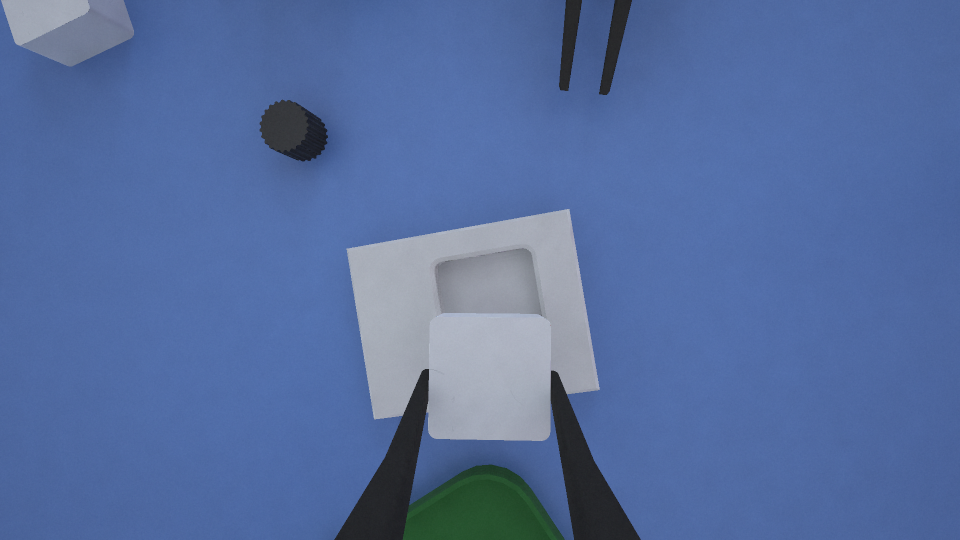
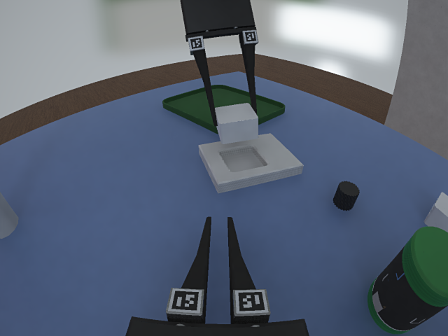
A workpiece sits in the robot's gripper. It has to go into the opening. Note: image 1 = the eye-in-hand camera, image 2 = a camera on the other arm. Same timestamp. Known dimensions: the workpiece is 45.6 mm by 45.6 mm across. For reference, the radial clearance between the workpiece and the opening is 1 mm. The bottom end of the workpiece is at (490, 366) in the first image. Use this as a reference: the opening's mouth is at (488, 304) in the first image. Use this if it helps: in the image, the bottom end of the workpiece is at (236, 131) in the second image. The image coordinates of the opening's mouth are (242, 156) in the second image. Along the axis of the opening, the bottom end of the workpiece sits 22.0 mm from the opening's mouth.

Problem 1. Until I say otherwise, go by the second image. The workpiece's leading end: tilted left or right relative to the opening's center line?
right

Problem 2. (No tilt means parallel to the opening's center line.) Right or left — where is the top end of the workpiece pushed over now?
It is pushed over to the left.

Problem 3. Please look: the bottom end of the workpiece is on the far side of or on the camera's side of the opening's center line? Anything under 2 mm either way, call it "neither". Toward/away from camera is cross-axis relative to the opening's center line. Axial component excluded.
far side

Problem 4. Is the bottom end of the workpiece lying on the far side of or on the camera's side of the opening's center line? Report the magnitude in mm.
23.4 mm to the far side

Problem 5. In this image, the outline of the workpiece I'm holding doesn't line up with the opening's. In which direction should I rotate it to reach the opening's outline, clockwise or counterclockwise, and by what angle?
Counterclockwise, 10°.

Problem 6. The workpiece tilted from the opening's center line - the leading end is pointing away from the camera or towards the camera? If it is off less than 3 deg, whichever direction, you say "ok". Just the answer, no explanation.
away

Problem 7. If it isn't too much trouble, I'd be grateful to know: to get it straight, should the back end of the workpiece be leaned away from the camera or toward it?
Away
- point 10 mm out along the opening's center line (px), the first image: (486, 306)
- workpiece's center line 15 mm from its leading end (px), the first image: (489, 372)
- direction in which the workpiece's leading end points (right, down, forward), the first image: [0.03, 0.04, 1.00]
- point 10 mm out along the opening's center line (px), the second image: (243, 150)
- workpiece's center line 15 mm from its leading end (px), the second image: (235, 121)
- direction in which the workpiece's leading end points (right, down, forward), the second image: [0.12, 0.76, 0.64]
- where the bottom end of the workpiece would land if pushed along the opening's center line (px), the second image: (236, 146)
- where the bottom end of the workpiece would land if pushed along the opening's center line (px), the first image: (495, 357)

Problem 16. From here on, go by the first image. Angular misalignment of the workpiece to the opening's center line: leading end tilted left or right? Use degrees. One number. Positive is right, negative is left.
-6

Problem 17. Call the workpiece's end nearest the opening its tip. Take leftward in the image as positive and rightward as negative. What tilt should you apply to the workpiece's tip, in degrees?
-6°
